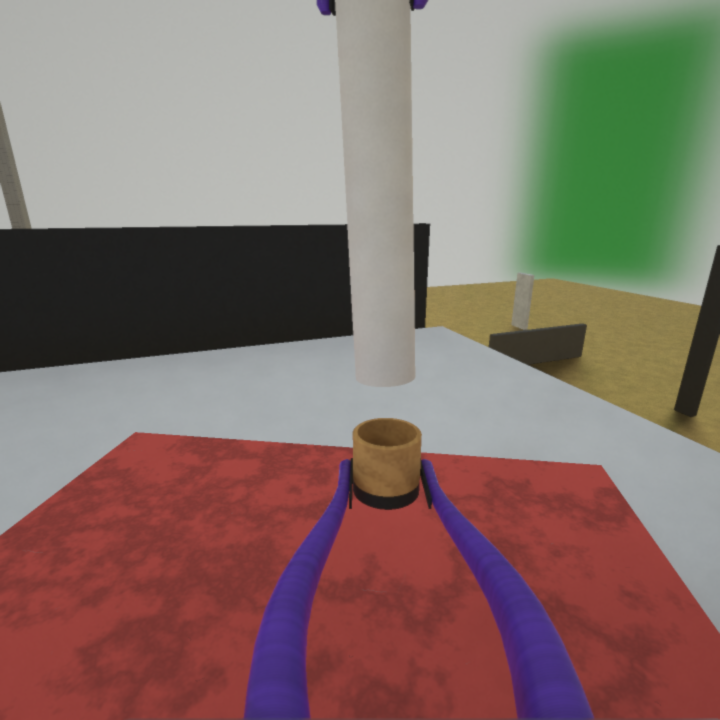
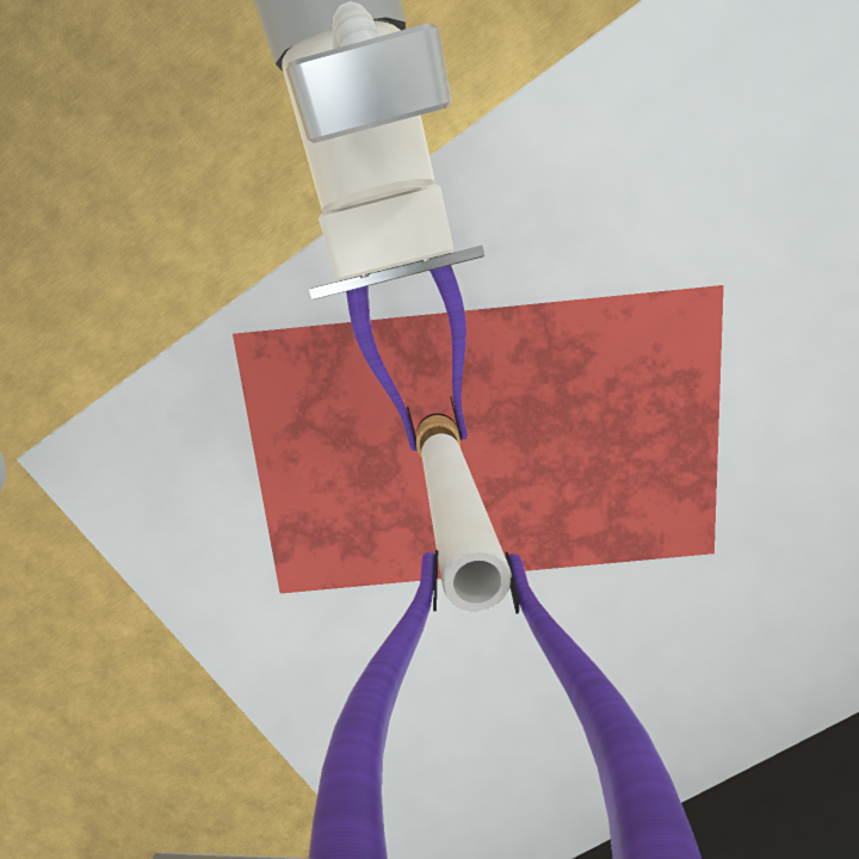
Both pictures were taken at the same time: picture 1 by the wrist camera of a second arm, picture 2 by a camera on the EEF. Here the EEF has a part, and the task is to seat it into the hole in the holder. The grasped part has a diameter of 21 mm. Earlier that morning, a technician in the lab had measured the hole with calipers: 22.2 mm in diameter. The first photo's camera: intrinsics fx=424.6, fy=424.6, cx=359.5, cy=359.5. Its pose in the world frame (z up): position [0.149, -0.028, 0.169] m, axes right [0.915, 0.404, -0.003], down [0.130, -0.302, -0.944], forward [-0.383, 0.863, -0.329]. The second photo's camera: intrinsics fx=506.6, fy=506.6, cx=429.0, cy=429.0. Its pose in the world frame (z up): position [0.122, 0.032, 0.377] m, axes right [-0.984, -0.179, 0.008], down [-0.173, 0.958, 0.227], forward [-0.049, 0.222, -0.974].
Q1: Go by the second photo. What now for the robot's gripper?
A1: Swing the part's back end 3° to the left, pivoting on its tip. Shift the part 0.8 mm to the left and 2.3 mm away from the viewer. Then guide it straight in.
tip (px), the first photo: x=385, y=376
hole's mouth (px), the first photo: x=387, y=431
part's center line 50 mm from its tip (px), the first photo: x=380, y=229
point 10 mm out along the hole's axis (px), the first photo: x=387, y=407
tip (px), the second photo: x=441, y=452
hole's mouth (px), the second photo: x=438, y=444
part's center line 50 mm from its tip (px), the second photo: x=450, y=487
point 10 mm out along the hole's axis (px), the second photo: x=439, y=449
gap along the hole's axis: 22.6 mm
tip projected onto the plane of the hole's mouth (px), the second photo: x=439, y=440
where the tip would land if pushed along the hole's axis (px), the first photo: x=384, y=434
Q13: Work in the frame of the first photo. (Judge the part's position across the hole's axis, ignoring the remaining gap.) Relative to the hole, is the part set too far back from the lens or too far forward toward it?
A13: Too far forward toward the lens, 2.3 mm.
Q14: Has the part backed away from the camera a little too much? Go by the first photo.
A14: No
